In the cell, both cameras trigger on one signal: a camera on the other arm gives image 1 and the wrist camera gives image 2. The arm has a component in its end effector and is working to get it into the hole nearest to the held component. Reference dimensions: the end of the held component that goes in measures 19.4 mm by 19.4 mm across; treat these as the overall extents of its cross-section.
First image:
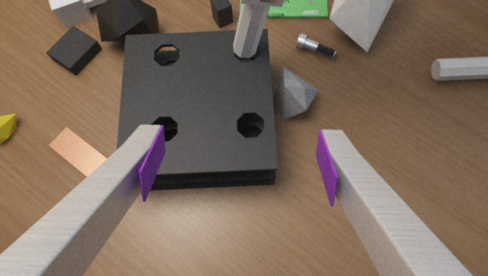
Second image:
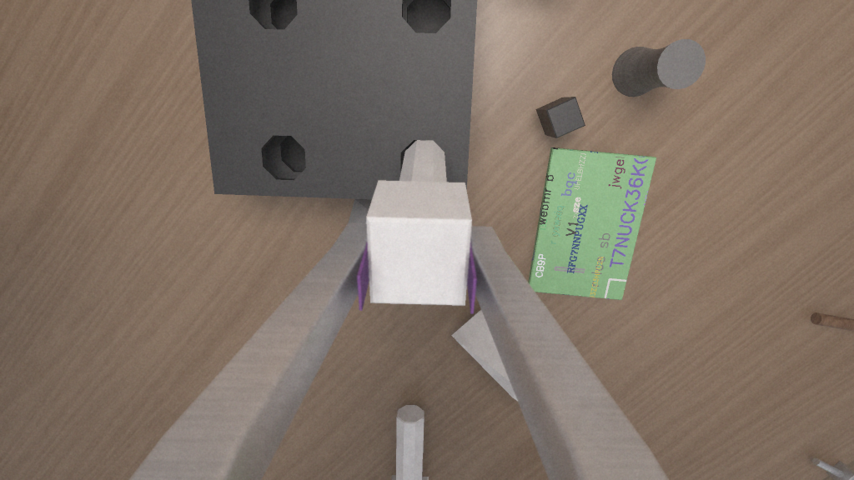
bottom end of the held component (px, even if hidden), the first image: (244, 49)
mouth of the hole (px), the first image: (246, 51)
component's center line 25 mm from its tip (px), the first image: (249, 31)
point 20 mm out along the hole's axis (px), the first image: (246, 37)
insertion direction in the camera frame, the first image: [0.02, 0.35, 0.94]
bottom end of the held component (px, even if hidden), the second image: (424, 159)
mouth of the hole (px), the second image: (422, 162)
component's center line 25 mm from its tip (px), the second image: (423, 175)
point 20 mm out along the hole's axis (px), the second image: (420, 168)
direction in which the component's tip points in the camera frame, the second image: [0.01, -0.47, 0.88]
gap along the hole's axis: 1.9 mm
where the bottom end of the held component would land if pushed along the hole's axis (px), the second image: (424, 158)
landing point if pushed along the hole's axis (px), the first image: (244, 50)

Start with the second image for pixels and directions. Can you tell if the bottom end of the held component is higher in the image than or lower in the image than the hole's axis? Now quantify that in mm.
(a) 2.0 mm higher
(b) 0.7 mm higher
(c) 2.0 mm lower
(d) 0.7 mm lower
a

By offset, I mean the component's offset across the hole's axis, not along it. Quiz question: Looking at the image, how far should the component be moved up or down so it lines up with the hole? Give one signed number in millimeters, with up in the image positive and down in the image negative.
-2.0 mm

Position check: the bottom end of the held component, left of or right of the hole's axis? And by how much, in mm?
1.1 mm right

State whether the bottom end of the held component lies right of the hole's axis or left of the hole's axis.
right

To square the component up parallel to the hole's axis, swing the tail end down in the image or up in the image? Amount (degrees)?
11 deg up

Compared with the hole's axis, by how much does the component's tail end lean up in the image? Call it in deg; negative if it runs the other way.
-11

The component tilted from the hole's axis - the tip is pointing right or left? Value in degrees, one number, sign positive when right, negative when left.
-1

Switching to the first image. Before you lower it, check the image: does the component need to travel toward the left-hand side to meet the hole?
No

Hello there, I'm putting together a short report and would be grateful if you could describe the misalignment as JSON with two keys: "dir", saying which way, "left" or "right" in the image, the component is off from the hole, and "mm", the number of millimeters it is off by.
{"dir": "left", "mm": 2.0}
